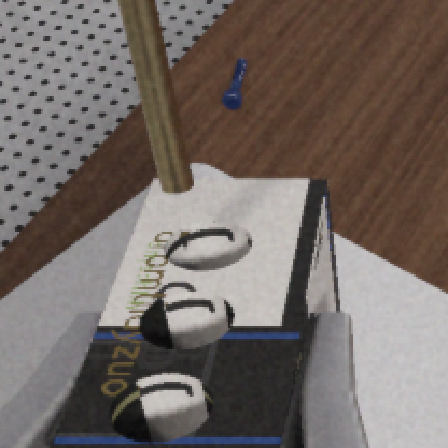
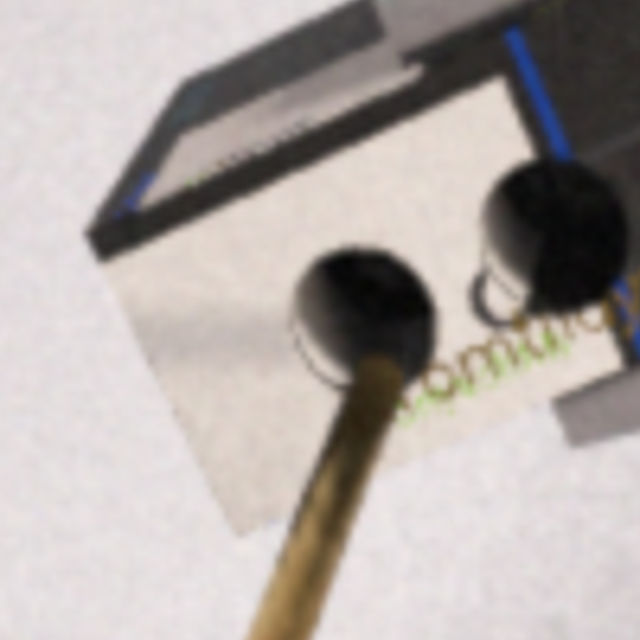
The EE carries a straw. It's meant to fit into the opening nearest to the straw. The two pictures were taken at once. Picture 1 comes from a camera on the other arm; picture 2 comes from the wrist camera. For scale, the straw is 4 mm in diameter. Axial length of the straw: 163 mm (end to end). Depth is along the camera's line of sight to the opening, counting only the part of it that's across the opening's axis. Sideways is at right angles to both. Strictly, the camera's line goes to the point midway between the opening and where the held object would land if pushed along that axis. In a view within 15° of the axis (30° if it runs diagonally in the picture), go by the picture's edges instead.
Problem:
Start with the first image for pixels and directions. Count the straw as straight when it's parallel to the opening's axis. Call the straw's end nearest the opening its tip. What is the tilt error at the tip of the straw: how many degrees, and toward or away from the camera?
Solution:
3° toward the camera
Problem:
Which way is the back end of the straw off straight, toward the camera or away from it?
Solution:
Away from the camera, by 3°.
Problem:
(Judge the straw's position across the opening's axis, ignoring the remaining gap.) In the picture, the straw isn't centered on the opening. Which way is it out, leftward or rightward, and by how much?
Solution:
Leftward, 2.4 mm
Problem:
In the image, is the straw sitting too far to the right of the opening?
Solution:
No
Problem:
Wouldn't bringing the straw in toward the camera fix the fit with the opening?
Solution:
No
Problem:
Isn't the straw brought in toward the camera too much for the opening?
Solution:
Yes
